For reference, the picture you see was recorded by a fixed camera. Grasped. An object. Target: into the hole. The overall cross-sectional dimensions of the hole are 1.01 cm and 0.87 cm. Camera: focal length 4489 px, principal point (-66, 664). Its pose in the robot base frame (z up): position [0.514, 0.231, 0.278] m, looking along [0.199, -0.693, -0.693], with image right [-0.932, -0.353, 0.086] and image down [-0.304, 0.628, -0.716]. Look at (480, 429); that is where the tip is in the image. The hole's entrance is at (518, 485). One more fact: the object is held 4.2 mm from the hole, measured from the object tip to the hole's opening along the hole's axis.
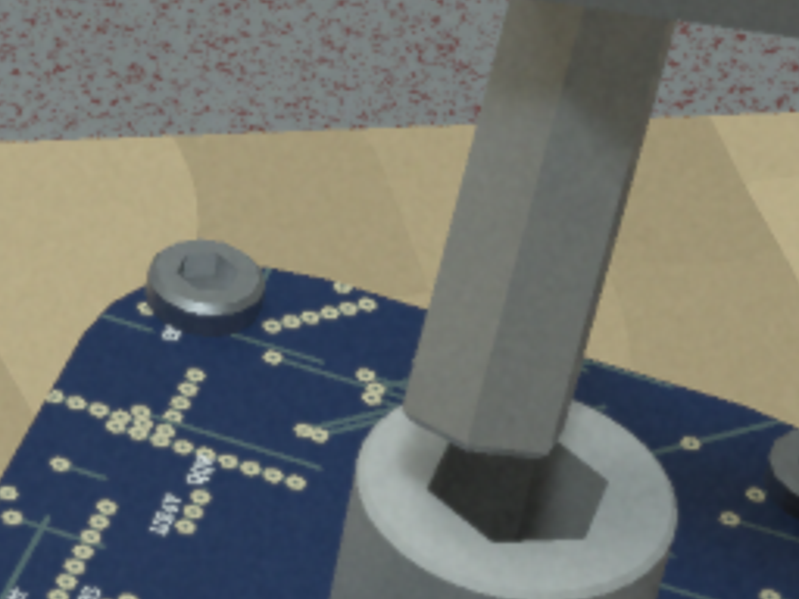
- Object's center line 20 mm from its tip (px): (579, 64)
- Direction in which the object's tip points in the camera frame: [-0.20, 0.90, 0.38]
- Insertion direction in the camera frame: [-0.09, 0.72, 0.69]
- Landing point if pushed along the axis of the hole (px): (466, 489)
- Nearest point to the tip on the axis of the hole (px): (532, 426)
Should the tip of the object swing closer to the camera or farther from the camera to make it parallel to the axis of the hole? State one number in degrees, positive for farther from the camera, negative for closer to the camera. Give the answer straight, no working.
22
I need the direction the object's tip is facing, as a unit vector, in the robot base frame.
[-0.01, 0.37, -0.93]
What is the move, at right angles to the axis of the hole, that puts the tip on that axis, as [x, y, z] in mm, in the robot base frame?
[-2.4, -1.5, 0.0]
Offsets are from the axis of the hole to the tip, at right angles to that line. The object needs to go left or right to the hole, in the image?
Right
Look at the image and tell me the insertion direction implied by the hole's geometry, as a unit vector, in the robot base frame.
[0.00, 0.00, -1.00]
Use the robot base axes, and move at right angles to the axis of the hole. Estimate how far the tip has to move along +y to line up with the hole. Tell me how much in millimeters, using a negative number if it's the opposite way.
-2
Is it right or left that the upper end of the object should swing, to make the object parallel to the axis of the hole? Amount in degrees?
Left, 2 deg
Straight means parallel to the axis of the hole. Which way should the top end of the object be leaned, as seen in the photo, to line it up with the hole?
Left
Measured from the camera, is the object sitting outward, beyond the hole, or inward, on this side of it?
Inward
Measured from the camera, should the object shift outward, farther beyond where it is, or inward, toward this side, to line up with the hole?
Outward
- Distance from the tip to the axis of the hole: 3 mm
